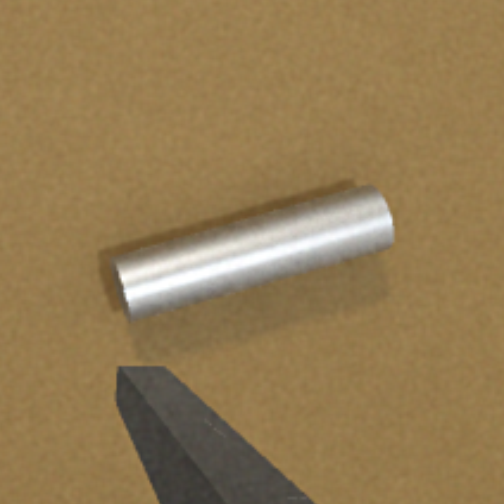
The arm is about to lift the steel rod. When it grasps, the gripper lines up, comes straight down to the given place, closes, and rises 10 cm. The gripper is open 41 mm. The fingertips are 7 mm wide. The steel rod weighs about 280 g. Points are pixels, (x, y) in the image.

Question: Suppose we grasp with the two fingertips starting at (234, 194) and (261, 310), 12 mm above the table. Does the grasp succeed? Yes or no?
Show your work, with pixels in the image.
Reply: Way in: clear.
The fingers overlap it by 11 mm from their tips.
Width at the pads: 22 mm
Once gripped, the pads press on it about 5° from head-on.
Weight: about 280 g
Center of mass: (248, 253), 0 mm horizontally from the middle of where it's gripped
The pads can hold that.
Answer: Yes
